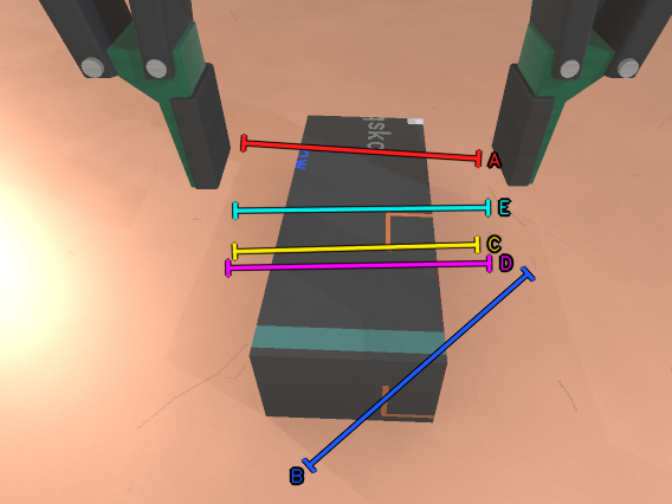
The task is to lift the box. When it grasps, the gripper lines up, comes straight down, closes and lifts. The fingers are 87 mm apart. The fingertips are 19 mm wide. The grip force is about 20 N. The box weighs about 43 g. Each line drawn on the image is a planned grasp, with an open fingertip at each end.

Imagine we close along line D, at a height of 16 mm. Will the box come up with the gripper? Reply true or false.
true
